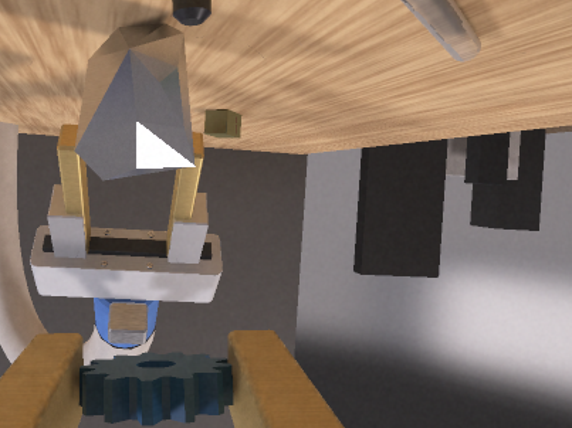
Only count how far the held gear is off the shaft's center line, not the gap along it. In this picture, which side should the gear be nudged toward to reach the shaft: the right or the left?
It should be nudged toward the right.
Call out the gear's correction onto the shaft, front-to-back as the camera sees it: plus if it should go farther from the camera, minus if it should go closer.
-1.7 mm
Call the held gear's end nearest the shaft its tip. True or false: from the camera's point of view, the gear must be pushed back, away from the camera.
False
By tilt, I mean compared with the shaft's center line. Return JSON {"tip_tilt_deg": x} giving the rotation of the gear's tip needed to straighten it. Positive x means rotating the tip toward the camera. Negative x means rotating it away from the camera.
{"tip_tilt_deg": 11}
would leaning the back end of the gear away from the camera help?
yes
